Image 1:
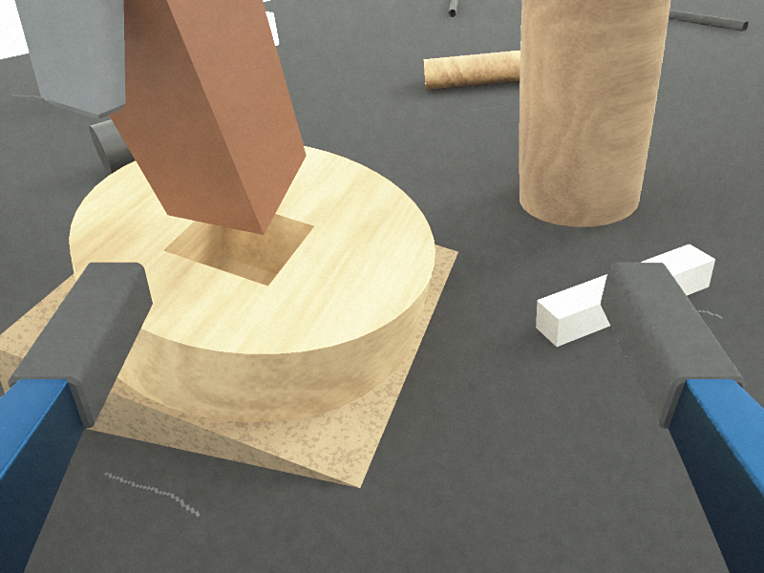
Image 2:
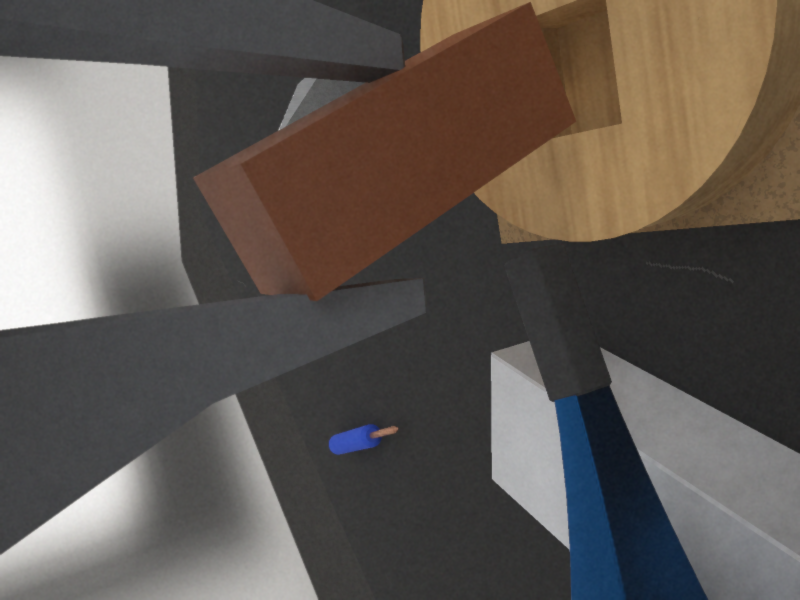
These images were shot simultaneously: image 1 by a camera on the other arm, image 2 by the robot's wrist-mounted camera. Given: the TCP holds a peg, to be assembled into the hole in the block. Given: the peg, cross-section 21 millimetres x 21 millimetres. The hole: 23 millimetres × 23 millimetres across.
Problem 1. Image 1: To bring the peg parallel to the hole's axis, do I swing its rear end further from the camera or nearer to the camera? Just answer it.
Further
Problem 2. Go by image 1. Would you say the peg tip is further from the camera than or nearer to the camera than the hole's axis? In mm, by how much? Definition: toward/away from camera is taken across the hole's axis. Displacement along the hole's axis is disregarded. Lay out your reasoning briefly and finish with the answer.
Image 1: tip at (238, 184), hole at (242, 237)
Image 2: tip at (512, 76), hole at (560, 73)
Let g be the gap along the axis, d the offset away from image 1's camera, and s the offset to the right in image 1
s ≈ -1.0 mm
In image 1 it looks 10.4 mm out along the axis: 0.8 g + 0.59 d = 10.4
In image 2 it looks 0.0 mm across the axis (down is positive): -0.79 d - 0.62 s = 0.0
Solving: g = 12.4 mm, d = 0.8 mm
=> Further, 0.8 mm
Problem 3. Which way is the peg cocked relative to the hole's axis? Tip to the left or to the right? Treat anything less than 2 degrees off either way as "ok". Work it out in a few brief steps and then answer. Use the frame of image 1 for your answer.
Tip at (238, 184)
30 mm back along its center line: (183, 55)
If it were straight, that would be at (239, 32)
The difference has a component of 54.5 px to the left
At about 6.29 px/mm, that's 54.5 / 6.29 = 8.7 mm
Its rear end leans asin(8.7 / 30) = 17° that way, so its tip points to the right
=> Right
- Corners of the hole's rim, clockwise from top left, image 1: (162, 250), (220, 196), (314, 226), (268, 286)
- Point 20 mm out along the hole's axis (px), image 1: (243, 152)
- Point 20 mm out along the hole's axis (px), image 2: (489, 77)
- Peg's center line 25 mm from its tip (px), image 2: (410, 138)
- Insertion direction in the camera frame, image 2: [0.74, -0.23, 0.63]
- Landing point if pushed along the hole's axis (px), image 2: (554, 73)
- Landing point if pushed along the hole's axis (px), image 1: (237, 235)
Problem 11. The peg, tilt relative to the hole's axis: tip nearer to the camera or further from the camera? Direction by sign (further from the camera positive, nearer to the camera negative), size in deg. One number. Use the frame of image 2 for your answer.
-5
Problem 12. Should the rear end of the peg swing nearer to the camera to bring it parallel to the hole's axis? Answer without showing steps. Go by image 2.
Yes
